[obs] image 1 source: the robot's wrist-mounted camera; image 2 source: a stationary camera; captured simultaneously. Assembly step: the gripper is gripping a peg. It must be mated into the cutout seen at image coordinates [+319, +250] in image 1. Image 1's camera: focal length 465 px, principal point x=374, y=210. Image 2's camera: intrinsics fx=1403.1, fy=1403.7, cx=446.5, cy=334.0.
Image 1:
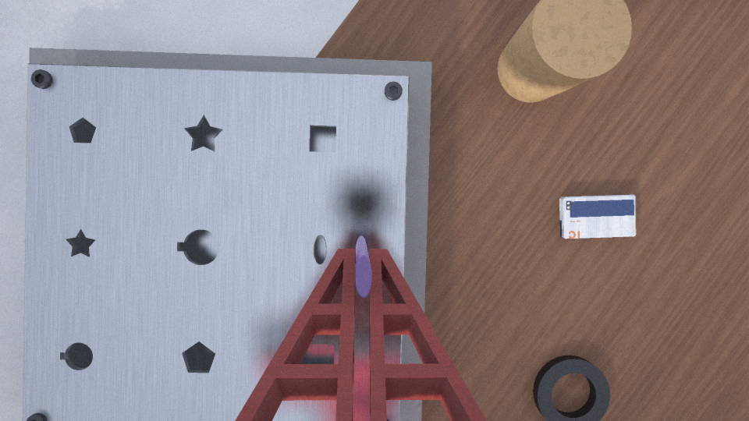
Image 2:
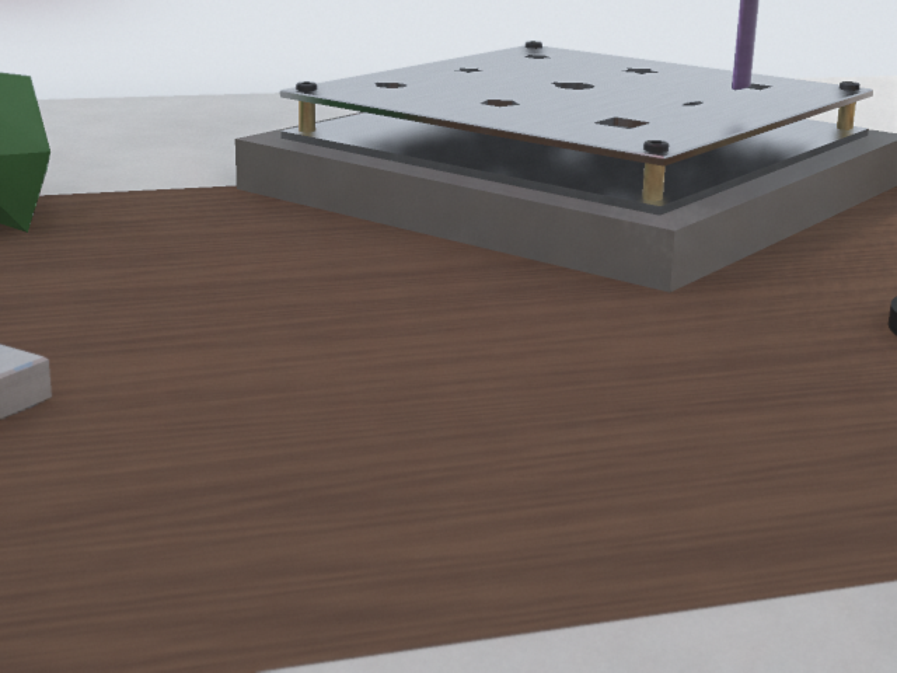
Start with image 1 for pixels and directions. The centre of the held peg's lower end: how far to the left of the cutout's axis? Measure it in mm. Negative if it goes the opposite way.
-14.2
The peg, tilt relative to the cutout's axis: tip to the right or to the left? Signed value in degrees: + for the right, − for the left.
-1
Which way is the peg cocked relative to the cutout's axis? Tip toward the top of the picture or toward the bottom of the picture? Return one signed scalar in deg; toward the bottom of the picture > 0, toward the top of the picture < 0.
-1
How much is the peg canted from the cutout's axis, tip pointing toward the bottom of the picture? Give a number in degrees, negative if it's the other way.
-1
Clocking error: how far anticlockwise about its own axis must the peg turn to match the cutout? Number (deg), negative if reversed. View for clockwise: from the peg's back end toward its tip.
-1
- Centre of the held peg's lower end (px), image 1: x=361, y=250
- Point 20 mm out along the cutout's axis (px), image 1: x=313, y=257
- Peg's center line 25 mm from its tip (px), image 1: x=362, y=260
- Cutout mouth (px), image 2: x=692, y=103
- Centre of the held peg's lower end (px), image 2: x=740, y=87
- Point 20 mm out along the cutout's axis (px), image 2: x=698, y=32
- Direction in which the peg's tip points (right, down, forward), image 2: [-0.02, 0.93, 0.36]
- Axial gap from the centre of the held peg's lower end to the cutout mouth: 6.1 mm
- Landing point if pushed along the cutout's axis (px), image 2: x=739, y=109
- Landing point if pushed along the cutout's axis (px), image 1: x=361, y=248
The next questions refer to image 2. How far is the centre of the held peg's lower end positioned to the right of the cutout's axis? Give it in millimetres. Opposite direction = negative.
13.1
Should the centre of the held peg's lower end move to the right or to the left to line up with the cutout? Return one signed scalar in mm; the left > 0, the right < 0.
13.1
